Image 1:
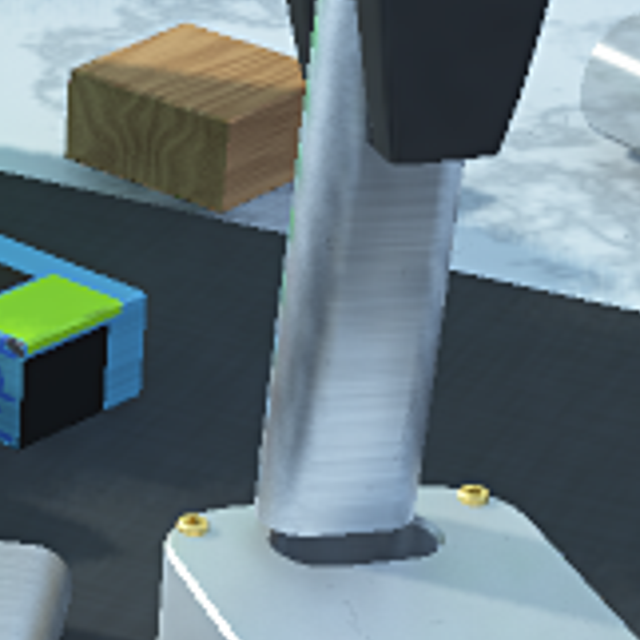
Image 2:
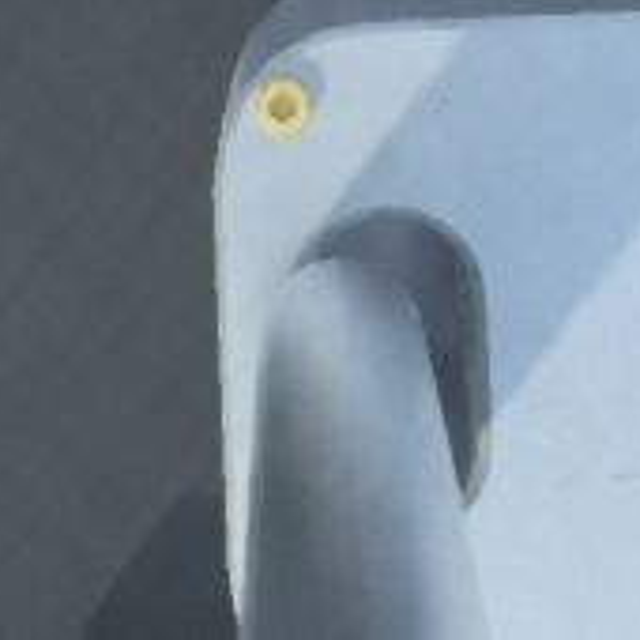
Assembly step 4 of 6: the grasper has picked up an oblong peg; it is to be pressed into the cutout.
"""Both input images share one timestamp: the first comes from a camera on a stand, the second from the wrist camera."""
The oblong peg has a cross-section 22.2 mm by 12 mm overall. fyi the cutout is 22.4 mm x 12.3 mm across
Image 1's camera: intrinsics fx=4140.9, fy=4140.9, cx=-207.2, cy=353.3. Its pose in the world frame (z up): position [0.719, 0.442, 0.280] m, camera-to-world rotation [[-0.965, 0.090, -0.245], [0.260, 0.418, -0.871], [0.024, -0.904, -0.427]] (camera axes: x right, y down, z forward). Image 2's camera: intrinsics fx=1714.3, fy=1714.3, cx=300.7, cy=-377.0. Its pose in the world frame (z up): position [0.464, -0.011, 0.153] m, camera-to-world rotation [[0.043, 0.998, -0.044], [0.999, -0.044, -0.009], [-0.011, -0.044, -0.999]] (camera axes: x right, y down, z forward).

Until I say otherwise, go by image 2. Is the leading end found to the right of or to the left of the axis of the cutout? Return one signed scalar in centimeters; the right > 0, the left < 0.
-0.38

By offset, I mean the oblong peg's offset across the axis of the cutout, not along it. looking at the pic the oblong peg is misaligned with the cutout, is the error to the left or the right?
to the left

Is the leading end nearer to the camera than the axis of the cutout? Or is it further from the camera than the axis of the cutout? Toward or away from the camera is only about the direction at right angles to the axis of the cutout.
further

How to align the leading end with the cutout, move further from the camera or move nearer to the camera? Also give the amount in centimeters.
0.19 cm nearer

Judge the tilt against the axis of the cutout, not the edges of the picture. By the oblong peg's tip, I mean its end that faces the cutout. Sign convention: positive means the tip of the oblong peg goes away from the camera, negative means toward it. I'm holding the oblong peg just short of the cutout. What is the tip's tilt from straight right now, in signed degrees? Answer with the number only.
2

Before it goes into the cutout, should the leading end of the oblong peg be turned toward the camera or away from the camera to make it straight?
toward

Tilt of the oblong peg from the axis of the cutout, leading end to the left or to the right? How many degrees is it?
1° left
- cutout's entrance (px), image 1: (357, 538)
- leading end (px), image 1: (334, 512)
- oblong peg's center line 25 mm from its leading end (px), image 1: (356, 343)
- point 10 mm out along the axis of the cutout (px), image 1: (363, 471)
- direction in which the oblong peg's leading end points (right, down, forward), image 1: [-0.06, 0.90, 0.43]
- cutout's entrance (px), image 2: (393, 373)
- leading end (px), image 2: (344, 415)
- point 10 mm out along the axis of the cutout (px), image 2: (400, 431)
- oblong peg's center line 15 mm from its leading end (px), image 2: (351, 506)
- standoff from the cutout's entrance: 0.23 cm
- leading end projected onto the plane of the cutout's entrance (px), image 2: (344, 402)
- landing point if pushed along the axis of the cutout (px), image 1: (332, 527)

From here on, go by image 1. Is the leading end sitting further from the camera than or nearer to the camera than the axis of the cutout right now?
further

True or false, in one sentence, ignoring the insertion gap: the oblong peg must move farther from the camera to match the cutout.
False, it must not move farther from the camera.
